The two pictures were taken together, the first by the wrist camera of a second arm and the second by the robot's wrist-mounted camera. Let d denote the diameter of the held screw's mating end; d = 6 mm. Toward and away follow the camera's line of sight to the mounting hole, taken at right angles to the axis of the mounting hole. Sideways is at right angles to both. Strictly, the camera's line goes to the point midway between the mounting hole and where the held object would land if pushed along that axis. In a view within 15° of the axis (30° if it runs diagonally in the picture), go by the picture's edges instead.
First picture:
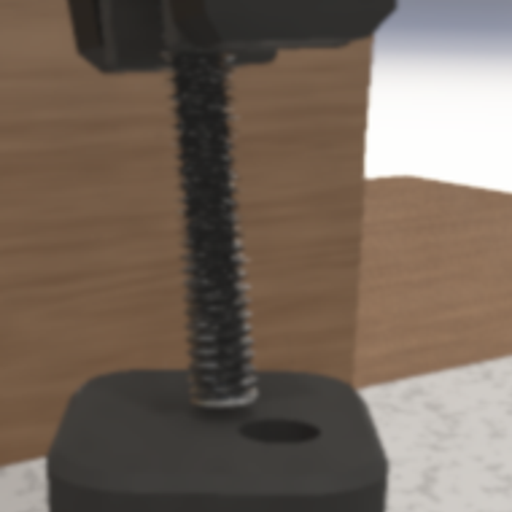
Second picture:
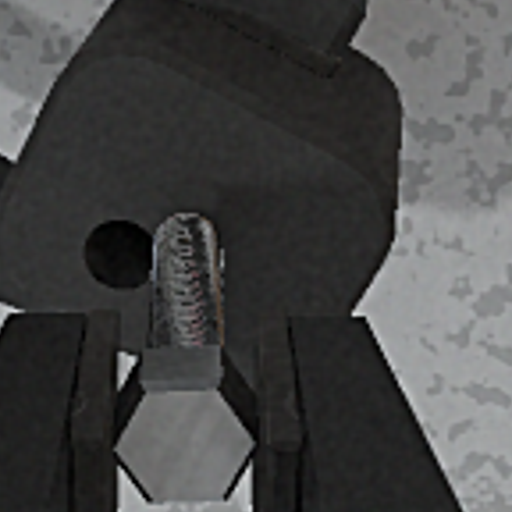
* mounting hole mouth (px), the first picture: (279,431)
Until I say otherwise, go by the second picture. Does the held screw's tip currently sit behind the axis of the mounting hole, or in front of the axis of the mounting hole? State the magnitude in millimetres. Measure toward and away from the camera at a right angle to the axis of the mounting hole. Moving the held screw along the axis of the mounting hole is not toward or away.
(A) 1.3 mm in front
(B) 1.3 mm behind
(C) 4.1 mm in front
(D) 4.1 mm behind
C
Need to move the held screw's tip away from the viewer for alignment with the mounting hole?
yes
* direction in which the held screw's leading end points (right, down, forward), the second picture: [-0.01, -0.40, 0.92]
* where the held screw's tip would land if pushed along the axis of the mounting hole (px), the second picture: (188,238)
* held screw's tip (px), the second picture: (187,242)
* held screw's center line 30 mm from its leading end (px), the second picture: (185,387)
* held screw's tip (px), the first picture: (223,402)
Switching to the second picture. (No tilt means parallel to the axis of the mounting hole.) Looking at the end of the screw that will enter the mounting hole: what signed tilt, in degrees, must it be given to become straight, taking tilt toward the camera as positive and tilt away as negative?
4.4°
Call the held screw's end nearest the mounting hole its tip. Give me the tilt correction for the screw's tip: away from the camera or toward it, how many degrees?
Toward the camera, 4.4°
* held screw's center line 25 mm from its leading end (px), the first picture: (200,88)
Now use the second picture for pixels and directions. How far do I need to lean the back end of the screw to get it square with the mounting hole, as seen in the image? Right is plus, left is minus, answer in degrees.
-6.3°
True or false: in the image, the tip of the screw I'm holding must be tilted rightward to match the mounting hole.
True
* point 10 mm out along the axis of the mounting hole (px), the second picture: (100,300)
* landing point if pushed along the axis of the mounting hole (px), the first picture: (223,414)
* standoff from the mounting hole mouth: 1.1 mm
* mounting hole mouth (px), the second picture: (121,255)
